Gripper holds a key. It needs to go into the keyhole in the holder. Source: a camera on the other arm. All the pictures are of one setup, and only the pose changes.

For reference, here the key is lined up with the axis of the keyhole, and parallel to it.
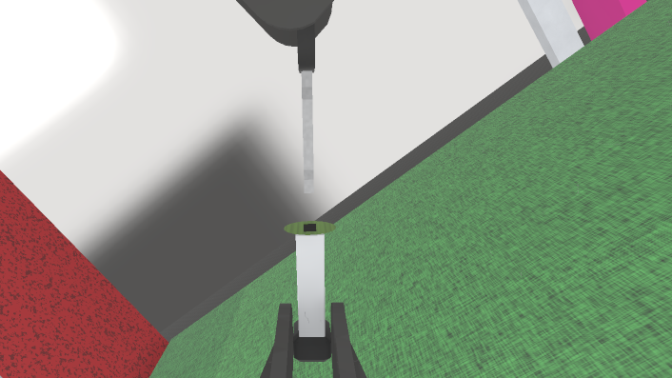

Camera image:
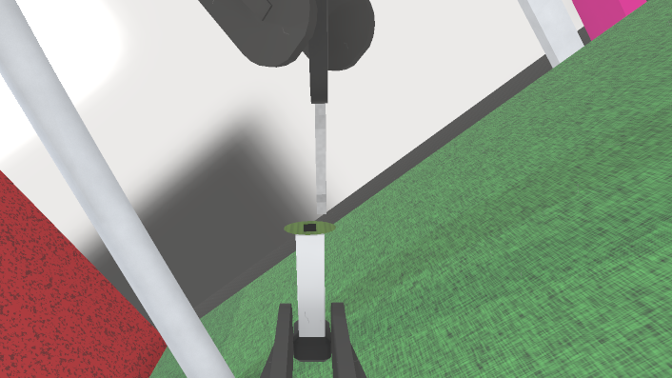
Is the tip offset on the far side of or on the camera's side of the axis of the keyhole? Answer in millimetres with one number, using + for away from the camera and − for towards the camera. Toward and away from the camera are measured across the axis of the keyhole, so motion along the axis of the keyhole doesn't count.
+1.7

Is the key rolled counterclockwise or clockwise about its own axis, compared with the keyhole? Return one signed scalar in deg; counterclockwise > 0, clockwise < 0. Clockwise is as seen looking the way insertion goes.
-2.7

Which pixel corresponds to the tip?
(321, 212)

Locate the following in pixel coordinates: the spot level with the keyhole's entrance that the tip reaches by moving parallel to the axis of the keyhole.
(321, 225)

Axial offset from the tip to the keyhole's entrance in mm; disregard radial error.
3.0 mm

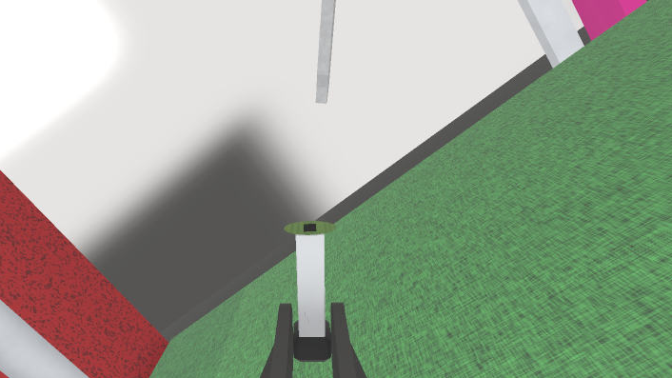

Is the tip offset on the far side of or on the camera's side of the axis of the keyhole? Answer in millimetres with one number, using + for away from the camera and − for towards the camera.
-5.7

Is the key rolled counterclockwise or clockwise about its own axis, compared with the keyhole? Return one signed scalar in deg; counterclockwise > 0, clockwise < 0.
-5.9

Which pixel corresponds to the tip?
(321, 102)

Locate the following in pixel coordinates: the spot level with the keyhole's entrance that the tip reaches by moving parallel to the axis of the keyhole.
(322, 234)

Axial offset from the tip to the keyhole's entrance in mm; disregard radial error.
27.3 mm

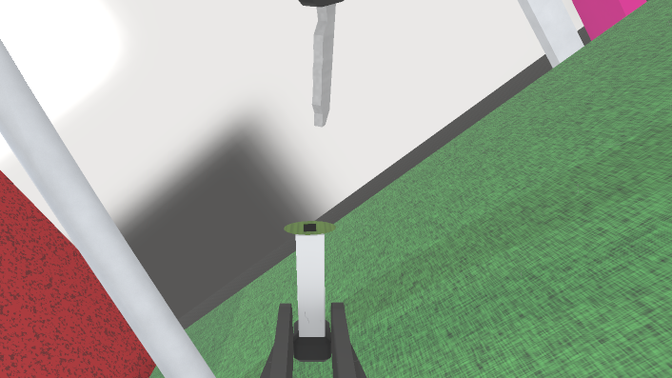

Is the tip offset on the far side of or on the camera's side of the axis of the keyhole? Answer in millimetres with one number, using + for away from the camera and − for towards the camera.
+11.4

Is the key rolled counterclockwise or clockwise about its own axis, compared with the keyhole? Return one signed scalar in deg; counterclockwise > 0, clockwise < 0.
-25.2

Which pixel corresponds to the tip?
(319, 125)

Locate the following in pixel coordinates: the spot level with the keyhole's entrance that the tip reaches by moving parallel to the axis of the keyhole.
(320, 215)

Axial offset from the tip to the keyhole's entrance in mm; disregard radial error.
22.1 mm

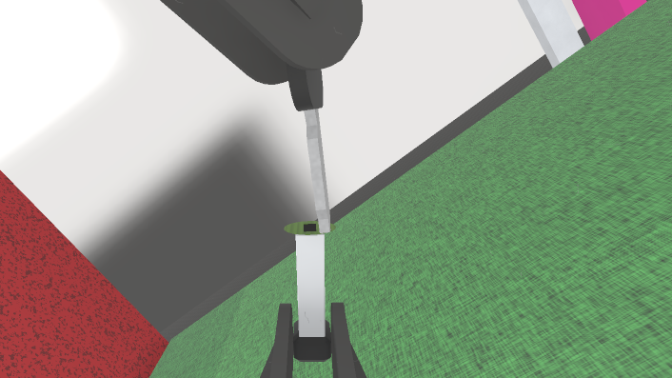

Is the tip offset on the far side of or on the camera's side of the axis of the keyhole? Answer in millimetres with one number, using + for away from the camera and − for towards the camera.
-7.8

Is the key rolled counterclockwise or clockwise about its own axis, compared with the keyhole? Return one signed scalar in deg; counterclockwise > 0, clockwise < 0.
-8.3

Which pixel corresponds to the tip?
(325, 231)

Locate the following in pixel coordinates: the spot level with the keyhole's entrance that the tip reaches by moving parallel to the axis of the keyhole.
(325, 236)

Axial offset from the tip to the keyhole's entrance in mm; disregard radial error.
1.2 mm

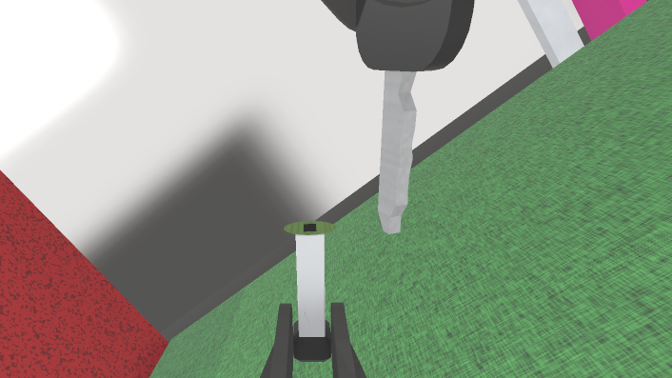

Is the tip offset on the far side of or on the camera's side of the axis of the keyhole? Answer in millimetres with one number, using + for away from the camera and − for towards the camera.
-26.7

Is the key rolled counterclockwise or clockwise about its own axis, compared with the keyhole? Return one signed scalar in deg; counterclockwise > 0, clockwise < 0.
+21.2

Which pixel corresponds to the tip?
(391, 231)

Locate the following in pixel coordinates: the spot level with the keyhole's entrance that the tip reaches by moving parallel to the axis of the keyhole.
(389, 267)

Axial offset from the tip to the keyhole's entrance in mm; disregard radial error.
6.5 mm

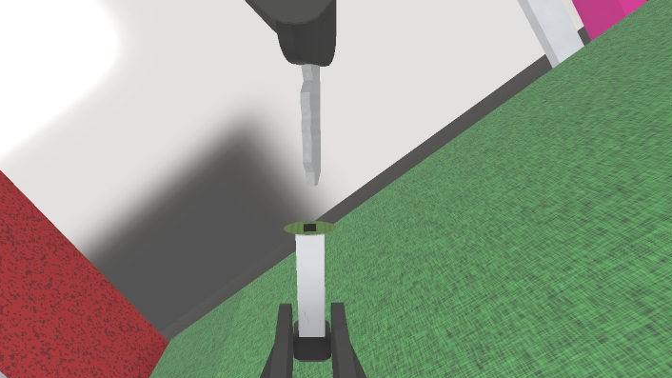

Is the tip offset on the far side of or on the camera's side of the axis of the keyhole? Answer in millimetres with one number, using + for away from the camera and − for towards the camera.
+1.5

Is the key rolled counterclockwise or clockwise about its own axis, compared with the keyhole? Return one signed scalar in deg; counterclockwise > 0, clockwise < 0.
-22.8

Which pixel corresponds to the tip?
(311, 185)

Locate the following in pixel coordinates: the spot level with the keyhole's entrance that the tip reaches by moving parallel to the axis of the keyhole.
(312, 226)

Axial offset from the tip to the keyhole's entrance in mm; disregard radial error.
9.6 mm

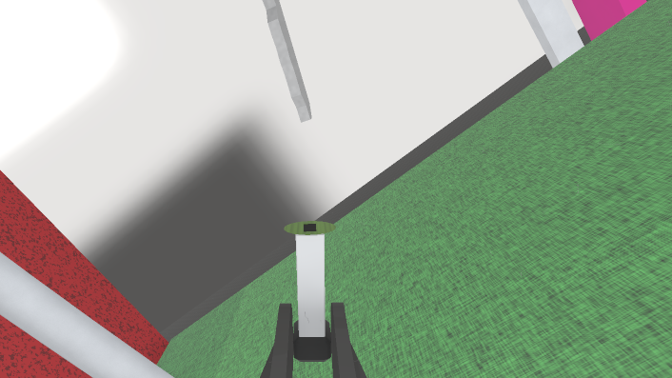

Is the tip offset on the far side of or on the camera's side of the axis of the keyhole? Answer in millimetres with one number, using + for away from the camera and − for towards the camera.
-0.1

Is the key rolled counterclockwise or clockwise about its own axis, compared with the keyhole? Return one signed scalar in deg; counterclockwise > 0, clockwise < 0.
-11.5

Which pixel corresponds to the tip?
(306, 120)

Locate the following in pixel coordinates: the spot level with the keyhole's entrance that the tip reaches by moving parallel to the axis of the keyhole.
(308, 227)

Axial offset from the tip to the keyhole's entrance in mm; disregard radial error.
23.8 mm
